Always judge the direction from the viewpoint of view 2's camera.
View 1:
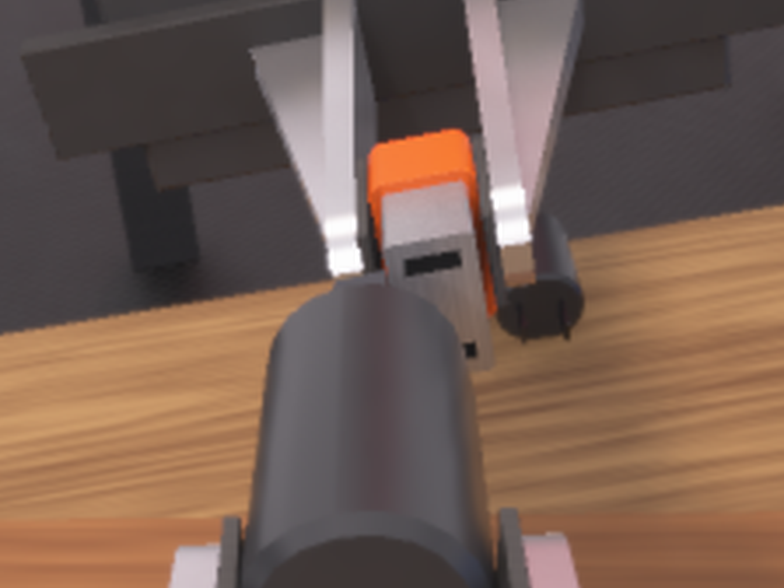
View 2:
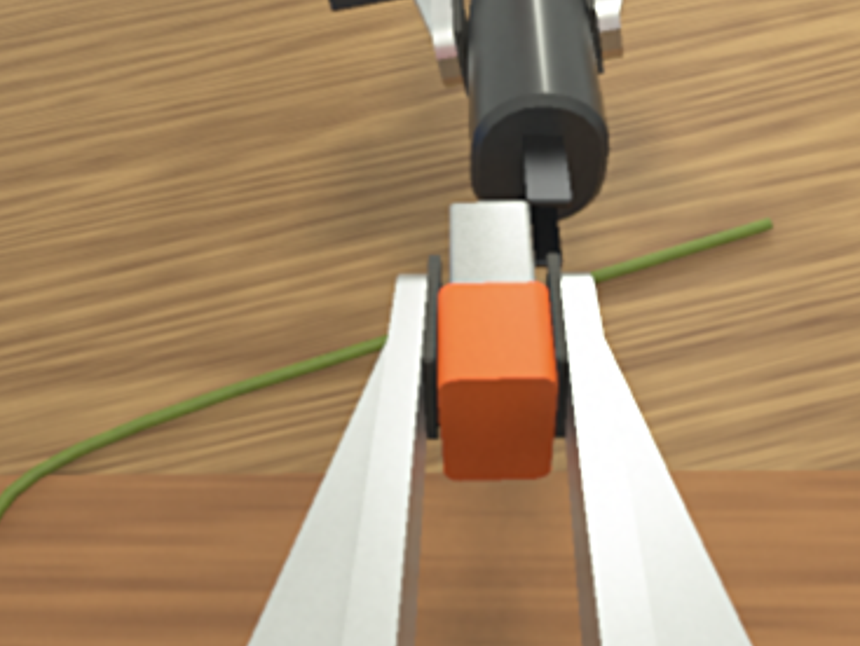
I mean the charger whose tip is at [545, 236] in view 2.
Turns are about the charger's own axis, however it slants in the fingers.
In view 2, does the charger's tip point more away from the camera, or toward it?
toward

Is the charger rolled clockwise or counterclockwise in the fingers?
clockwise

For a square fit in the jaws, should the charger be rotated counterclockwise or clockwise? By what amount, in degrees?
counterclockwise, 12°
